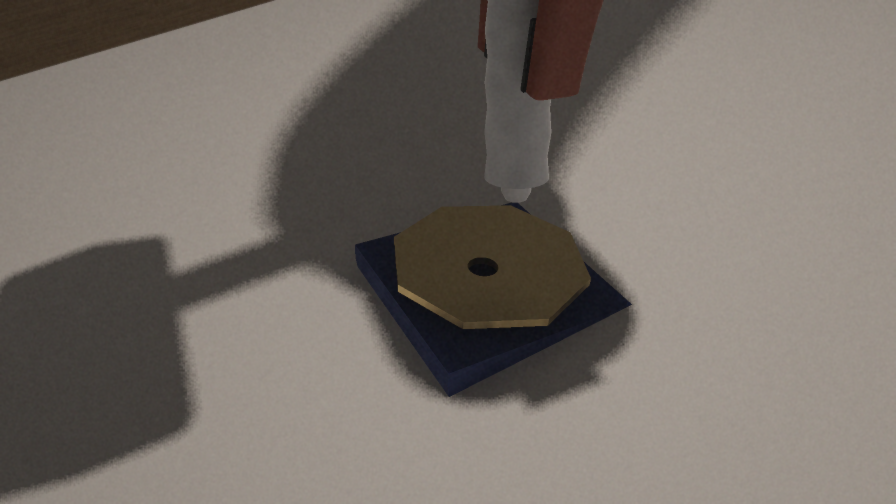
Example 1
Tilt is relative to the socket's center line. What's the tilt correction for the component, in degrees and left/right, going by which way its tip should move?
5° left

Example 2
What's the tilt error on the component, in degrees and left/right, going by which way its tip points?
5° right

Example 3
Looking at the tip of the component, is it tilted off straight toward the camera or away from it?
Toward

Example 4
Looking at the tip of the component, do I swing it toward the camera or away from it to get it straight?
Away

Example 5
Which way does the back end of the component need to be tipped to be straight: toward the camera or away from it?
The back end needs to be tipped toward the camera.

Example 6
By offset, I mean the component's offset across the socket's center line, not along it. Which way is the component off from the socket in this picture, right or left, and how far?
Right, 6.6 mm

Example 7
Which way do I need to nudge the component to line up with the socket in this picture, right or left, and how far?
Left, 6.6 mm
